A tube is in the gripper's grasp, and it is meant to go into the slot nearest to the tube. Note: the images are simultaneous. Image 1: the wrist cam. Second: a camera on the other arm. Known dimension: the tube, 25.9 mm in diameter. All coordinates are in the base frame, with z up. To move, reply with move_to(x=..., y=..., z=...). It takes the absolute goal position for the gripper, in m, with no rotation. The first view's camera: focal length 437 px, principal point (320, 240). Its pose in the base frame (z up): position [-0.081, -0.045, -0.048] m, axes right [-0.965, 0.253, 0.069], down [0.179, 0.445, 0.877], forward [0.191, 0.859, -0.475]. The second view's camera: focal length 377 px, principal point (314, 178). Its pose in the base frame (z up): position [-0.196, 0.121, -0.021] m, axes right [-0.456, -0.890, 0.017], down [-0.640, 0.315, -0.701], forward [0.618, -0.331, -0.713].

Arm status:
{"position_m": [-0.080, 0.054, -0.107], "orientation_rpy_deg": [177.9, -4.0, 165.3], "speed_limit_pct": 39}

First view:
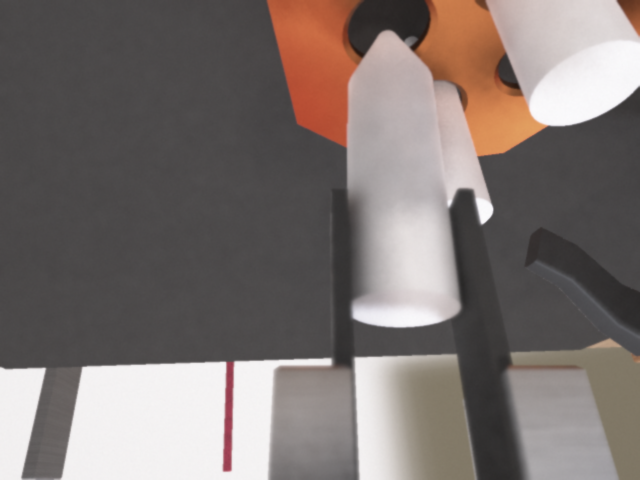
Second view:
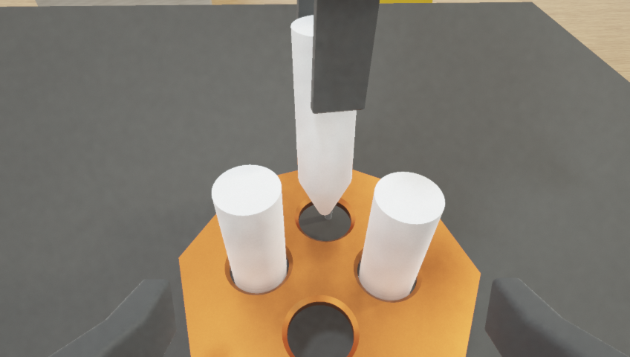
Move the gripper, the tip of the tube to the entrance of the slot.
move_to(x=-0.081, y=0.054, z=-0.110)
